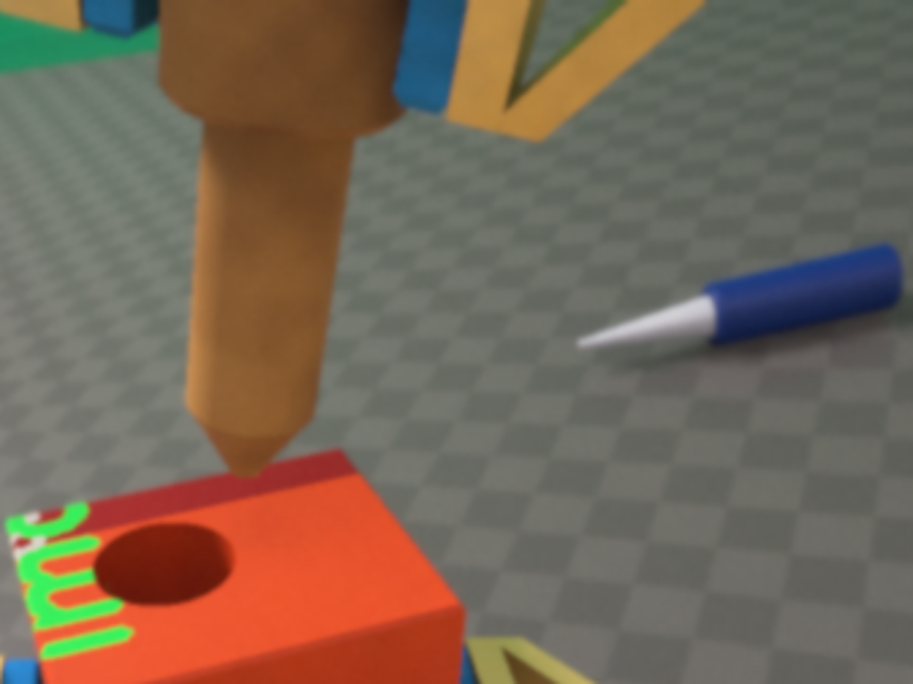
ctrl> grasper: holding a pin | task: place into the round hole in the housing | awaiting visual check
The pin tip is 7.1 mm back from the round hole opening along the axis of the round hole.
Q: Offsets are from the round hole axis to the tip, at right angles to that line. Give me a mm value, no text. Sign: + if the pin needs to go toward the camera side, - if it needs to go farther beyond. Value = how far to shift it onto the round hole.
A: -2.2
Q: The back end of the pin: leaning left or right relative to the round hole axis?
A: right
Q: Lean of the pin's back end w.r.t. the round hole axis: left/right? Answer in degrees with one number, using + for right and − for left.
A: +8
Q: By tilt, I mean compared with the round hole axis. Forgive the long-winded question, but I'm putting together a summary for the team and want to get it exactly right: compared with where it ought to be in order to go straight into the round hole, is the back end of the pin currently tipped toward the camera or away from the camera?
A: Toward
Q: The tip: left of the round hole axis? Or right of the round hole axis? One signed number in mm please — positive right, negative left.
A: +5.0
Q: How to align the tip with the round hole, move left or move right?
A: left
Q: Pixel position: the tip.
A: [244, 470]
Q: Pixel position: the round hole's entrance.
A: [164, 562]
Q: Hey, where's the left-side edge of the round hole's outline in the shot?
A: [92, 569]
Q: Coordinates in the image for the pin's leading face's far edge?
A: [242, 462]
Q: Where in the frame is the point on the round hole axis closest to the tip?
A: [150, 458]
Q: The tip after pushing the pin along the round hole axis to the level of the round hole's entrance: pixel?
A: [251, 576]
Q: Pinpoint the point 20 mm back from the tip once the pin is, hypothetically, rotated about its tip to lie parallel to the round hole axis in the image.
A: [215, 55]
